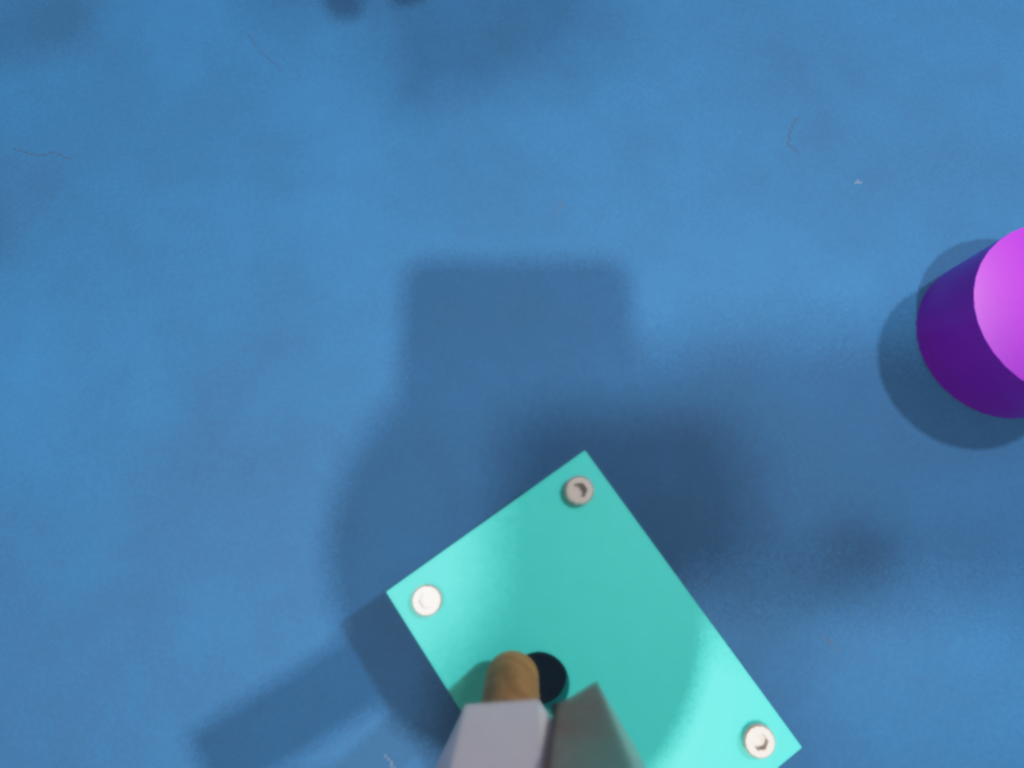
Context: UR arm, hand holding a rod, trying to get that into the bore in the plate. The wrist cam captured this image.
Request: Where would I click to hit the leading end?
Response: [512, 677]

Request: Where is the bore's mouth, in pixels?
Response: [539, 683]

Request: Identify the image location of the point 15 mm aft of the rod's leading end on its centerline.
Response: [509, 718]

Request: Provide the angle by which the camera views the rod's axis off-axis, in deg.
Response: 21

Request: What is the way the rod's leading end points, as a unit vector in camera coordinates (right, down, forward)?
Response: [0.02, 0.06, 1.00]

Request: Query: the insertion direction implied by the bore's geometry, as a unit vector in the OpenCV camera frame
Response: [0.01, 0.22, 0.98]

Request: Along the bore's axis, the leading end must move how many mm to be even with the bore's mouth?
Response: Can't tell exactly when looking along the axis: about 0 to 10 mm. A look from the side would settle it.

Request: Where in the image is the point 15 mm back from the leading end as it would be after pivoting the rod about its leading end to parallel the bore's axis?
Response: [510, 701]

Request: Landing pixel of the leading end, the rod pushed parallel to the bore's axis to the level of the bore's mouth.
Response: [512, 670]

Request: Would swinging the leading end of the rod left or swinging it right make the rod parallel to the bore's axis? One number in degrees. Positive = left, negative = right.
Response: 0

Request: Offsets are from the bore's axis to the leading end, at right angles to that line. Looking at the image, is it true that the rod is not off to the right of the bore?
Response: Yes

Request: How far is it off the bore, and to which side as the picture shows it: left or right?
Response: 4.7 mm to the left

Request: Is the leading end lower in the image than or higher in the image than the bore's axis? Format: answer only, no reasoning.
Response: higher

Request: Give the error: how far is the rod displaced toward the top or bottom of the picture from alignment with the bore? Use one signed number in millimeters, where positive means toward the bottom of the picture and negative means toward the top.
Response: -2.2 mm

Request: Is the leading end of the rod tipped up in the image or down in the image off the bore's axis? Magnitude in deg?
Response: 9° up

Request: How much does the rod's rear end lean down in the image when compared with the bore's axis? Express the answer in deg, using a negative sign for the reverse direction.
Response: 9
